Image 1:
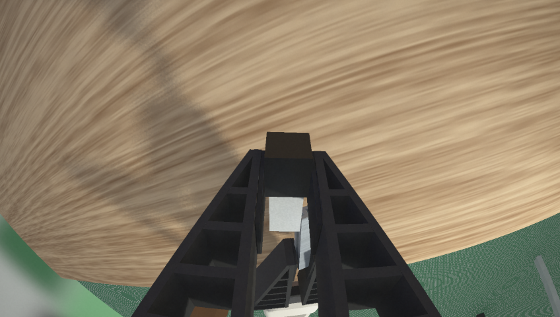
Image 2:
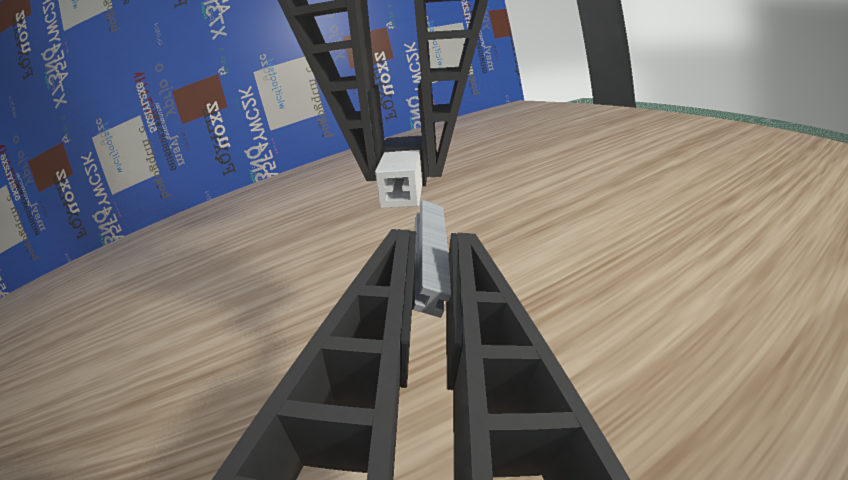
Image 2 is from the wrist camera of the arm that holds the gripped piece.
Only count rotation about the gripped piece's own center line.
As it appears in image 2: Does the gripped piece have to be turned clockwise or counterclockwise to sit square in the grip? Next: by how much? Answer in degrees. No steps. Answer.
17° counterclockwise
